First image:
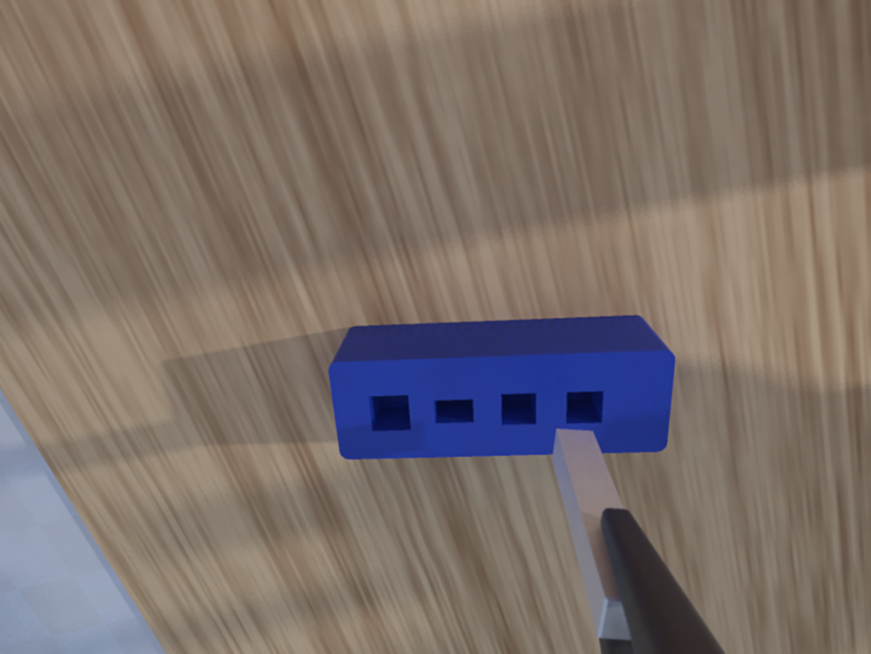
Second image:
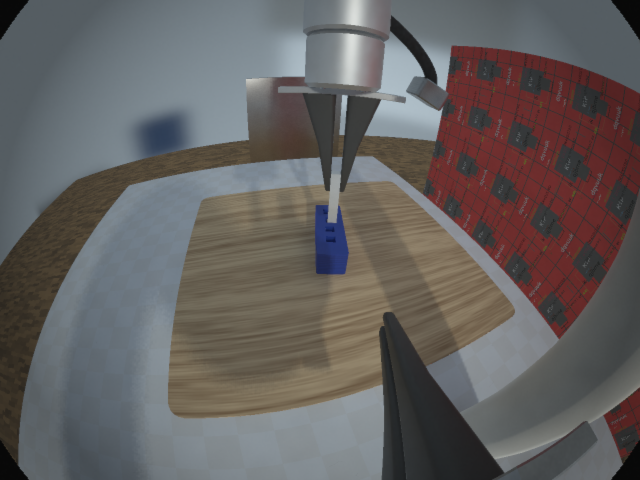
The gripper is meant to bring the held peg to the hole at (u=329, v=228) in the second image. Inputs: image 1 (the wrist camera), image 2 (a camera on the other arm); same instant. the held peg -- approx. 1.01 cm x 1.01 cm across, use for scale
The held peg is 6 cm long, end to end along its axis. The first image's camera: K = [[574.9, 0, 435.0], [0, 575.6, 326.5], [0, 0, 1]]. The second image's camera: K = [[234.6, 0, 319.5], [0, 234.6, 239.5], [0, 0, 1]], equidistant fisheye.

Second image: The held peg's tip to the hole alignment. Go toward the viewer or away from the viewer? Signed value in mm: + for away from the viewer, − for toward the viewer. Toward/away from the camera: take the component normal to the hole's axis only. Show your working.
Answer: The second image: tip at [332, 220], hole at [329, 228]
The first image: tip at [571, 444], hole at [518, 409]
Let g be the gap along the axis, d the offset away from the second image's camera, and s the offset to the right in the second image
s ≈ 1.8 mm
In the second image it looks 10.0 mm out along the axis: 0.81 g + 0.58 d = 10.0
In the first image it looks 12.9 mm across the axis (right is positive): -0.96 d + 0.26 s = 12.9
Solving: g = 21.6 mm, d = -13.0 mm
So: 13.0

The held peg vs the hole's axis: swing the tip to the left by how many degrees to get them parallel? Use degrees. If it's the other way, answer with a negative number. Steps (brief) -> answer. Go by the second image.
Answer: Tip at [332, 220]
50 mm back along its center line: [335, 181]
If it were straight, that would be at [335, 181]
The difference has a component of 0.0 px to the right
At about 0.95 px/mm, that's 0.0 / 0.95 = 0.0 mm
Its tail end leans asin(0.0 / 50) = 0° that way
So: 0

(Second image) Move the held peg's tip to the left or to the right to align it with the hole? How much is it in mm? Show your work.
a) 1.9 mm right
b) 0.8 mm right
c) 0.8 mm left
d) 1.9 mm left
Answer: Tip at [332, 220], hole at [329, 228]
Gap along the axis ≈ 21.5 mm
Pushed straight in, it lands at [330, 235]
Its miss has a component of 1.5 px to the right
Scale that way ≈ 0.81 px/mm
Offset = 1.5 / 0.81 = 1.9 mm
So: d

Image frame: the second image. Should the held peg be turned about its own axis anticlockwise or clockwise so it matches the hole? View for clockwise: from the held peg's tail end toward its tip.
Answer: Anticlockwise
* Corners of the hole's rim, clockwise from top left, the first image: [501, 394], [536, 393], [536, 424], [501, 425]
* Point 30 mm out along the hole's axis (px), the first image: [528, 463]
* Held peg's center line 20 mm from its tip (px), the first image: [586, 488]
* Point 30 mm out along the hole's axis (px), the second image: [331, 208]
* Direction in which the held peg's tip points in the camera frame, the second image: [-0.04, 0.78, 0.62]
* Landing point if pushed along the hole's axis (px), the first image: [560, 407]
